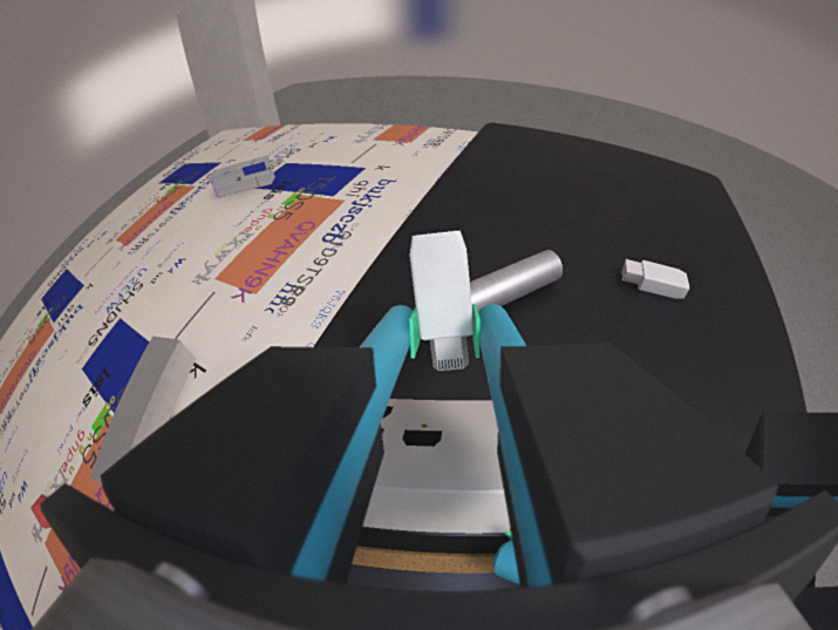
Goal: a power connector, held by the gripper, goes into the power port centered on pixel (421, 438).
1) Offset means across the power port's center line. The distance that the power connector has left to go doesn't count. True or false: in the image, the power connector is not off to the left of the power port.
True

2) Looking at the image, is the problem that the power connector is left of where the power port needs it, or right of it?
It's right of it.

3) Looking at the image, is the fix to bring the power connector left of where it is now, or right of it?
The fix is to bring it left.

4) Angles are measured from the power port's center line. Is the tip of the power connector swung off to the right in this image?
Yes.

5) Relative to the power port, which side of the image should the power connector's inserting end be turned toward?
Left

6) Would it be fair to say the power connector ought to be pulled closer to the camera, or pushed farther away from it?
pulled
